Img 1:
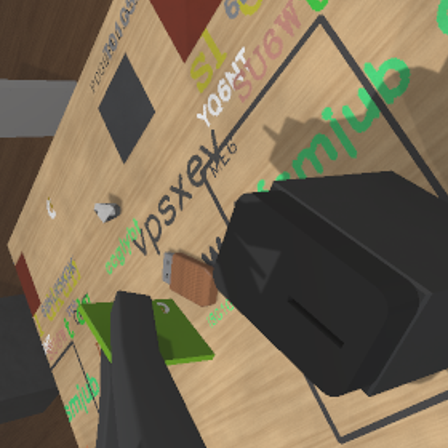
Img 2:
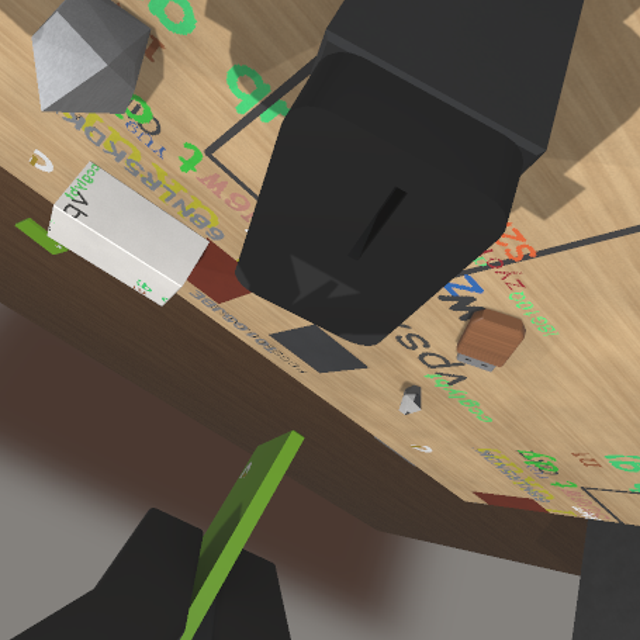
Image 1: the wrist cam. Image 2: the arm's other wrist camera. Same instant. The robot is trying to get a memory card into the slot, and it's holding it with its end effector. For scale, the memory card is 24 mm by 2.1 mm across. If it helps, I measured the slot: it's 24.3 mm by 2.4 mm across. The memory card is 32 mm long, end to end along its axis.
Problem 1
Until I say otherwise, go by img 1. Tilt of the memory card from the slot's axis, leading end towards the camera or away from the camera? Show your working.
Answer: Leading end at (191, 327)
30 mm back along its center line: (103, 335)
If it were straight, that would be at (101, 348)
The difference has a component of 3.5 px towards the camera
At about 1.77 px/mm, that's 3.5 / 1.77 = 2.0 mm
Its rear end leans asin(2.0 / 30) = 4° that way, so its leading end points away from the camera
Answer: away

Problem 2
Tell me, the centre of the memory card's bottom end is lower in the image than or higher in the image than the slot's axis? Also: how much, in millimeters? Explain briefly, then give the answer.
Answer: Leading end at (191, 327), slot at (314, 321)
Gap along the axis ≈ 41.0 mm
Pushed straight in, it lands at (292, 304)
Its miss has a component of 20.7 px up in the image
Scale that way ≈ 3.18 px/mm
Offset = 20.7 / 3.18 = 6.5 mm
Answer: higher, 6.5 mm

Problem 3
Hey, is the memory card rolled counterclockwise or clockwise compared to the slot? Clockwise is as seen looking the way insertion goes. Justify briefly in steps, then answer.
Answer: Across its leading end, its midline runs from (171, 301) to (214, 357)
Matched to the slot, that would run from (170, 303) to (215, 355)
So it's rolled about 3° clockwise
Answer: clockwise

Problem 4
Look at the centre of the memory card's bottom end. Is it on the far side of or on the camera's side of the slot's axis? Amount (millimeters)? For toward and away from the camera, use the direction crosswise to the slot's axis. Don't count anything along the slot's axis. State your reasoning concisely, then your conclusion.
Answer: Img 1: leading end at (191, 327), slot at (314, 321)
Img 2: leading end at (278, 441), slot at (374, 227)
Let g be the gap along the axis, d the offset away from img 1's camera, and s the offset downward in img 1
s ≈ -6.5 mm
In img 1 it looks 32.9 mm out along the axis: 0.68 g + 0.73 d + 0.02 s = 32.9
In img 2 it looks -0.6 mm across the axis (right is positive): 0.65 d + 0.76 s = -0.6
Solving: g = 41.4 mm, d = 6.7 mm
Answer: far side, 6.7 mm

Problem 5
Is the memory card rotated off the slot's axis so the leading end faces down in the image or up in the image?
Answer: down

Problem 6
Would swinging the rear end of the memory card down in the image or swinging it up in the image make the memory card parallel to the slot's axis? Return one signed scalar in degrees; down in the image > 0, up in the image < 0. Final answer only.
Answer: 6
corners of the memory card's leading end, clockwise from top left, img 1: (172, 298), (216, 354), (212, 359), (170, 303)
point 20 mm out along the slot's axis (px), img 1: (267, 332)
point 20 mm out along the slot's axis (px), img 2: (336, 315)
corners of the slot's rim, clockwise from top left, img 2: (395, 186), (407, 193), (357, 261), (347, 255)
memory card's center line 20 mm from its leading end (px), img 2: (210, 558)
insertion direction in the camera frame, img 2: [0.37, -0.81, 0.46]
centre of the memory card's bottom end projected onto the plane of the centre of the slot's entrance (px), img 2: (360, 253)
